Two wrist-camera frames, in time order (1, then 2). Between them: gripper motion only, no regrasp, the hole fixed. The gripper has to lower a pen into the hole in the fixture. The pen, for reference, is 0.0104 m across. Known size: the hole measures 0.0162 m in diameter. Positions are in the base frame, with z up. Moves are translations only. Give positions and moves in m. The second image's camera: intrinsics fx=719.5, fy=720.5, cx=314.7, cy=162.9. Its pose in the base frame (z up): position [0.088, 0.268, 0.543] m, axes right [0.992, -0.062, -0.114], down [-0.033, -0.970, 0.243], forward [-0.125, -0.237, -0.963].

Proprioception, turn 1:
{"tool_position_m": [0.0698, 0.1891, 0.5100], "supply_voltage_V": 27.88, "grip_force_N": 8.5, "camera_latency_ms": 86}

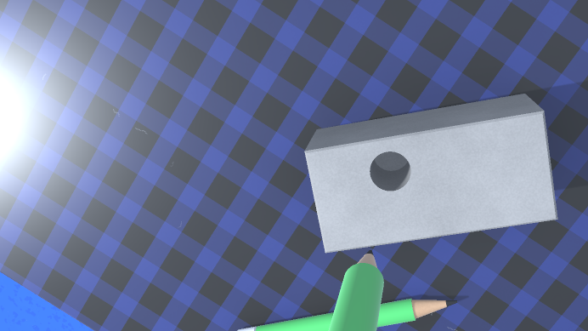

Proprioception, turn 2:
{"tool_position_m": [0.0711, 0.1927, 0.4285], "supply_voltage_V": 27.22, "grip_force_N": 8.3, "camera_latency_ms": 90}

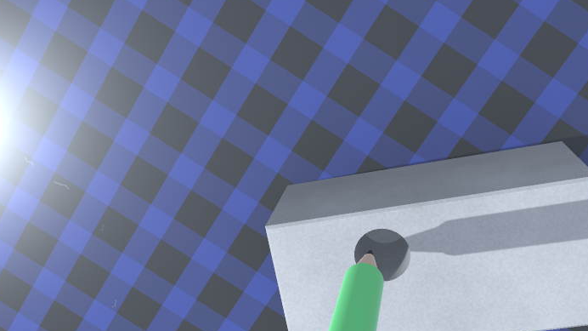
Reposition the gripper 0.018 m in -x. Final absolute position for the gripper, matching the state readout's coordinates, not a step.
[0.0531, 0.1927, 0.4285]
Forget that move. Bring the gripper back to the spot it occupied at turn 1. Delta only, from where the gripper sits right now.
[-0.0013, -0.0036, 0.0815]
